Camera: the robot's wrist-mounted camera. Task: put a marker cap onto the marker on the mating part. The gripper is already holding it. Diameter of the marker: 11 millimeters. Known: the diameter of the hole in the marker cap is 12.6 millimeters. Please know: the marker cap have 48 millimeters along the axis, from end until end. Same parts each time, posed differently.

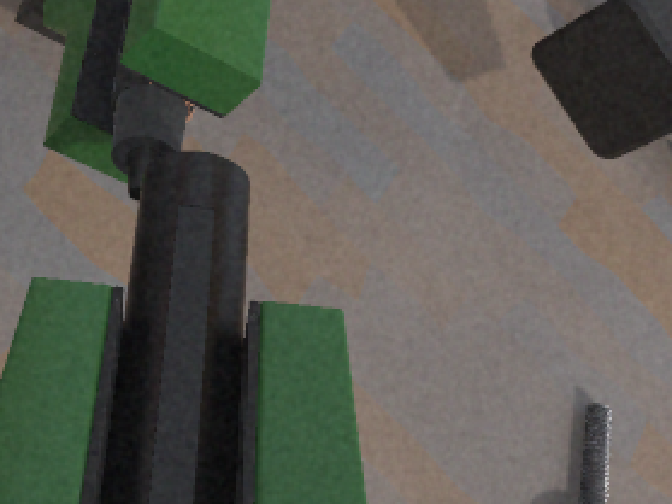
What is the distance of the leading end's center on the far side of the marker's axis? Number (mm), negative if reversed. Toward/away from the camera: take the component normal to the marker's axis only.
-7.4
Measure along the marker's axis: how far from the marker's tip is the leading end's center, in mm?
2.3 mm

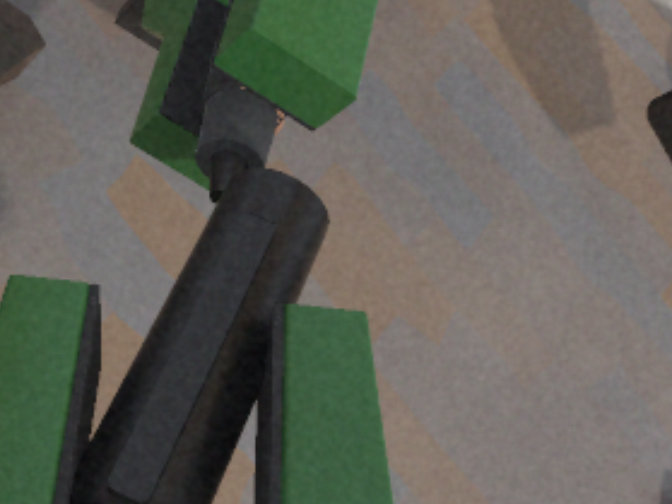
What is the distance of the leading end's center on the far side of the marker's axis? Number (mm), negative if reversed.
-3.1
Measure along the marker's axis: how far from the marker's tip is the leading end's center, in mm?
1.5 mm

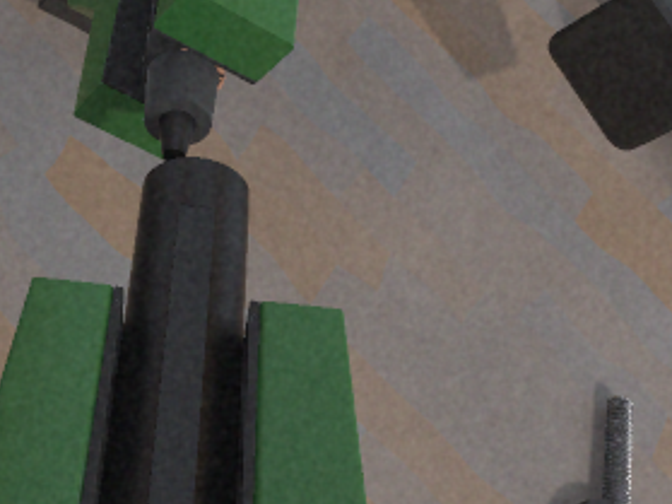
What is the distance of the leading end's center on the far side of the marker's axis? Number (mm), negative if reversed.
-1.1
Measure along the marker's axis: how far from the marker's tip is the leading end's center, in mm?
6.7 mm

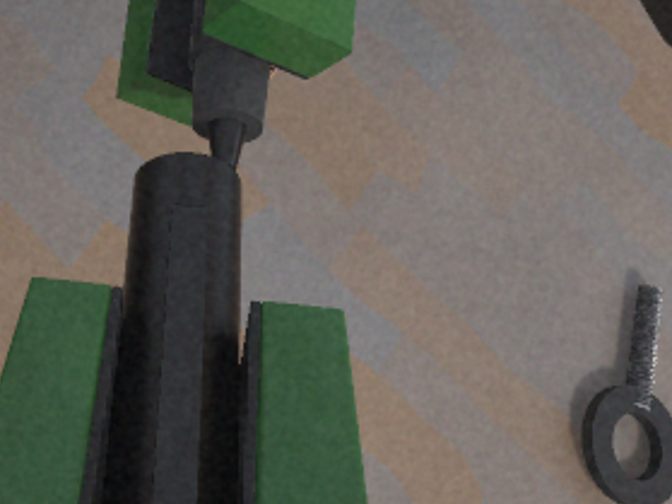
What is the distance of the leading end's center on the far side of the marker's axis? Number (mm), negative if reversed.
+0.1
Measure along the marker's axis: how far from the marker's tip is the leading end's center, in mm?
2.7 mm

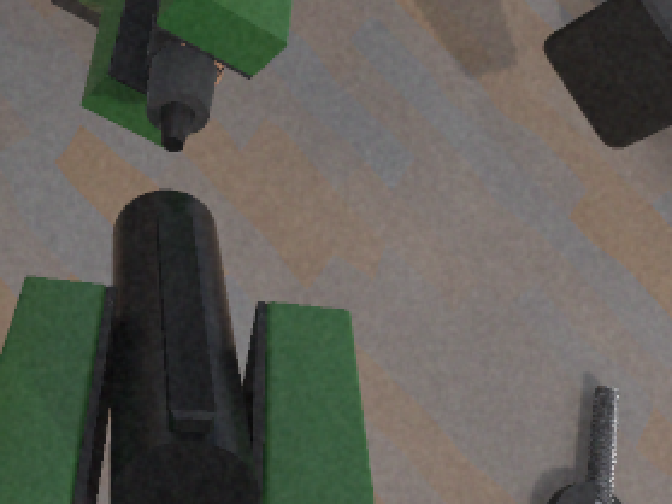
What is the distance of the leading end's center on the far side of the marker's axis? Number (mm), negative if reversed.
+0.2
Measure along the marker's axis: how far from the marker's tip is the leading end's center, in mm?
16.3 mm

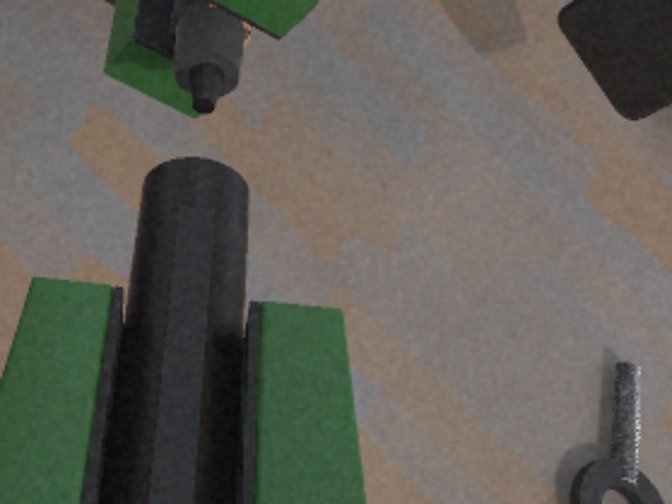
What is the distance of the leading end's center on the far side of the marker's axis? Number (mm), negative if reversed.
0.0
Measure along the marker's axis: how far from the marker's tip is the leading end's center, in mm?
15.8 mm

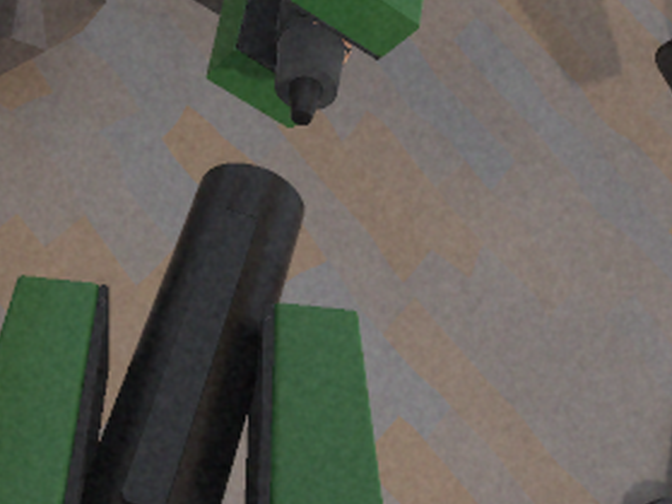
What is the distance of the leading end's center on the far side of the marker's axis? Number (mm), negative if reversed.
-6.9
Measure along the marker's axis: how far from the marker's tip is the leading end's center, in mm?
22.8 mm

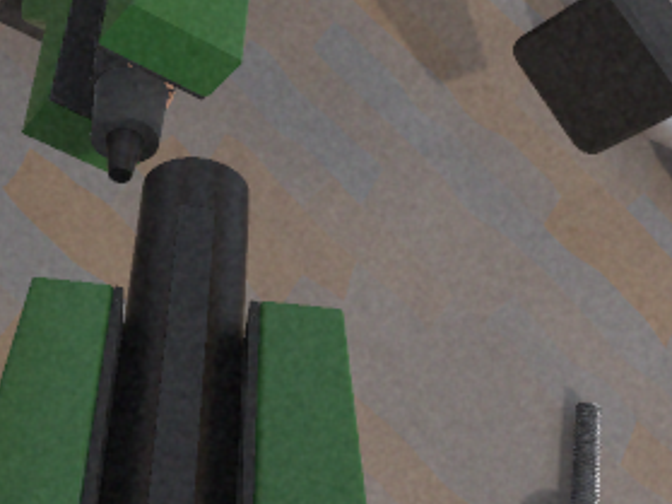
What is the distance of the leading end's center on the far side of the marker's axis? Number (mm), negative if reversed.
-1.5
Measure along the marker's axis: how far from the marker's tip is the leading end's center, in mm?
2.5 mm
